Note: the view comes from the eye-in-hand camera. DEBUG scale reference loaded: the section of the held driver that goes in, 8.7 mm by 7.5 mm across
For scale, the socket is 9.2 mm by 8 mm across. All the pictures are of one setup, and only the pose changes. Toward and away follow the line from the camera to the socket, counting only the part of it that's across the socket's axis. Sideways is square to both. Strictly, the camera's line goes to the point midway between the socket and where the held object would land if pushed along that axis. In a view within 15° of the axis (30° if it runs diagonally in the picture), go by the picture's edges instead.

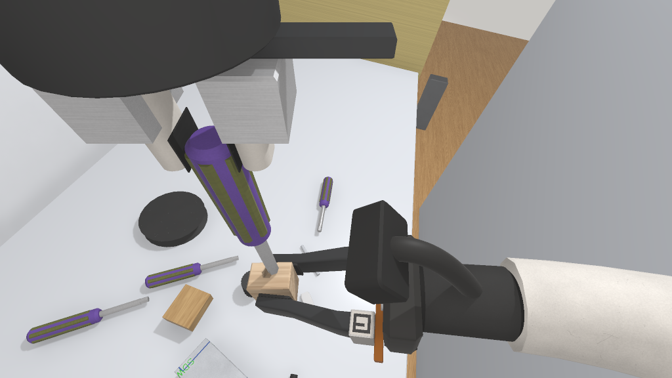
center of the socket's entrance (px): (267, 272)

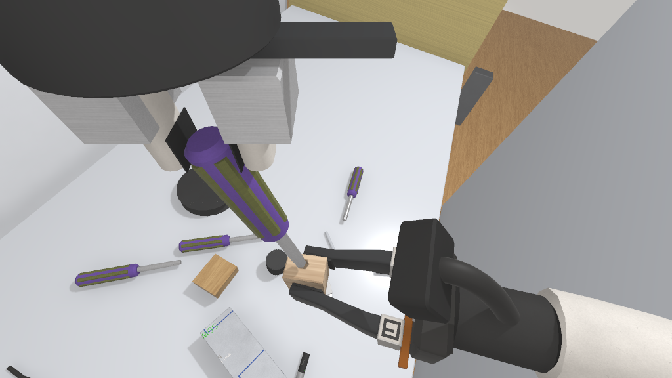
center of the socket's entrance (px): (303, 263)

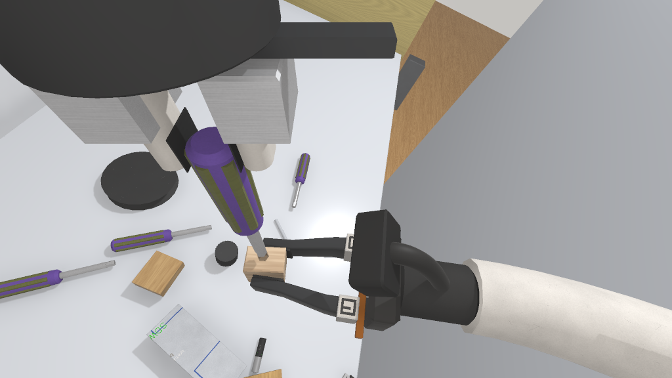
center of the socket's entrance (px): (262, 256)

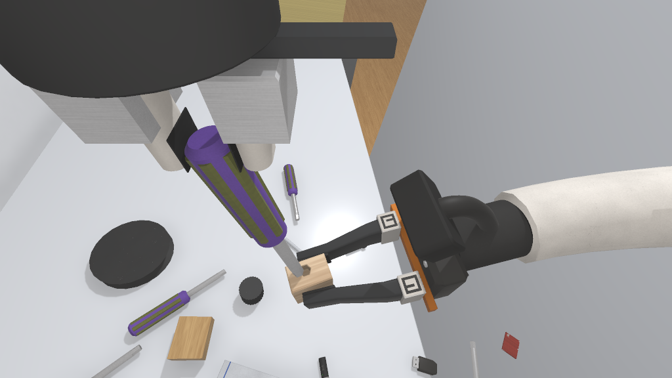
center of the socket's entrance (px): (304, 270)

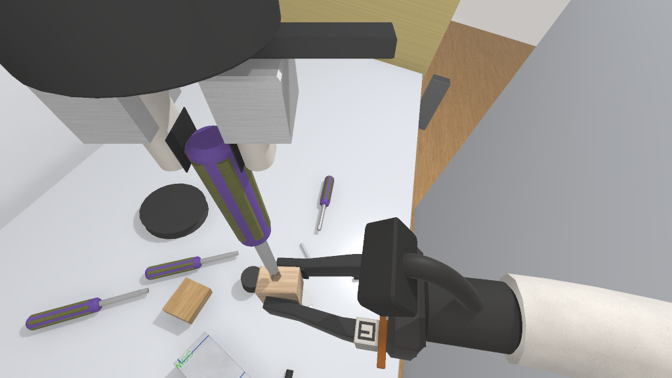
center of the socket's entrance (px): (275, 276)

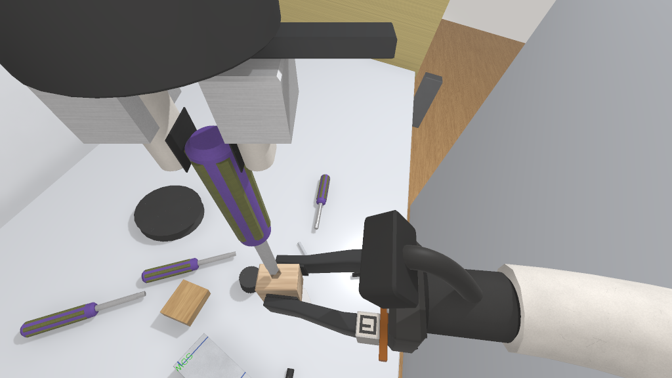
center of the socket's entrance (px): (275, 273)

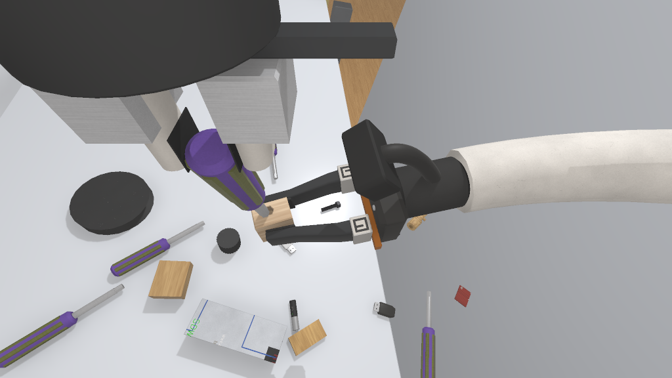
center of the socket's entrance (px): (268, 210)

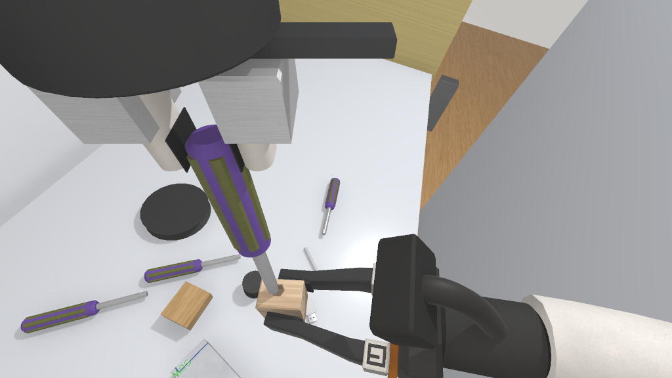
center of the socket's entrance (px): (277, 290)
